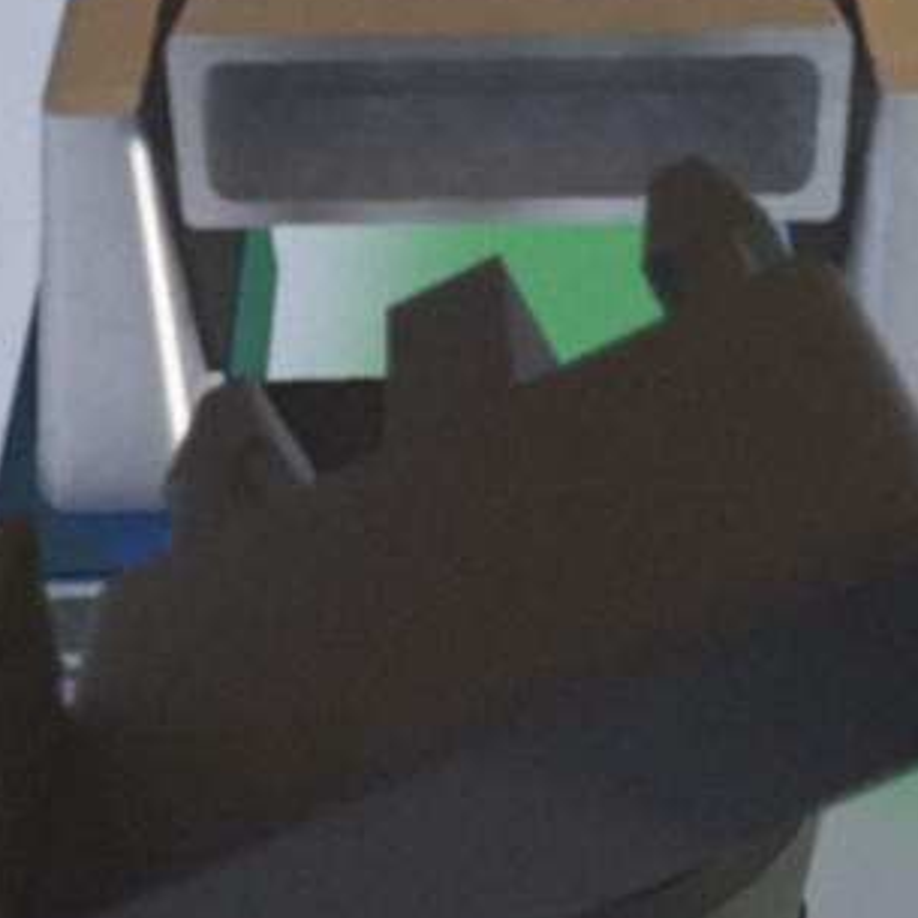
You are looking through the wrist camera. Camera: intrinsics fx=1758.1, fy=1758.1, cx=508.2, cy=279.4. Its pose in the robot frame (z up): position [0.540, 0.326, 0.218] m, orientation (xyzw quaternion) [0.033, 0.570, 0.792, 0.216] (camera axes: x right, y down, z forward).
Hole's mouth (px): (510, 130)
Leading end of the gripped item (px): (473, 330)
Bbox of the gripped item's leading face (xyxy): [193, 149, 757, 497]
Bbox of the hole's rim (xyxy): [195, 53, 824, 203]
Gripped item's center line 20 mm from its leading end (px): (490, 523)
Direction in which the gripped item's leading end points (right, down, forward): [-0.06, -0.43, 0.90]
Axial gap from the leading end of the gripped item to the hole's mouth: 10.6 mm
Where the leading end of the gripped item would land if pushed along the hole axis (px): (474, 249)
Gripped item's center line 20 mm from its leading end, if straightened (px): (469, 533)

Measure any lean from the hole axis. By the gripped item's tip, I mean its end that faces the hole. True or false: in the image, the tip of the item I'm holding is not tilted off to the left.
False

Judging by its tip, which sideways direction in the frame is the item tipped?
Left

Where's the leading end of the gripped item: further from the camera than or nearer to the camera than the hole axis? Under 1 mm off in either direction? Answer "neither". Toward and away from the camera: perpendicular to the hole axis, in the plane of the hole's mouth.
Further

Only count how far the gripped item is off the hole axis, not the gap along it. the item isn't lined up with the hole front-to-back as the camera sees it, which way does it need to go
forward, toward the camera

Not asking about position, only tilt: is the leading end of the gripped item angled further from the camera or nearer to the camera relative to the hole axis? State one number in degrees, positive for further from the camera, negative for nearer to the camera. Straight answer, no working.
2

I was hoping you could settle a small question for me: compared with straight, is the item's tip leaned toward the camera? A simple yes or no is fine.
No

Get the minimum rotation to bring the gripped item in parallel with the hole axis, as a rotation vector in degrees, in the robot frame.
[-2, 1, 3]

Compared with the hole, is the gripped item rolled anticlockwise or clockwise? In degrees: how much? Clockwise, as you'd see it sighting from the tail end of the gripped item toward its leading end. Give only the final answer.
26 deg anticlockwise

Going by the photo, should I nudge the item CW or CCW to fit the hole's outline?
Nudge it 26° CW.

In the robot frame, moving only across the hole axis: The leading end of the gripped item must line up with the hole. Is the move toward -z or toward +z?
-z

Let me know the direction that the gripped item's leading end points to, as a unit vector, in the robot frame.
[0.45, 0.89, -0.07]

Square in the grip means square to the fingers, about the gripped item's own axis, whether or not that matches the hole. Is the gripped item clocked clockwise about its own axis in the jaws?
No

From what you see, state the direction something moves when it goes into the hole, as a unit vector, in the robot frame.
[0.41, 0.90, -0.11]
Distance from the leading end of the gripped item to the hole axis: 8.4 mm
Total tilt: 3 deg
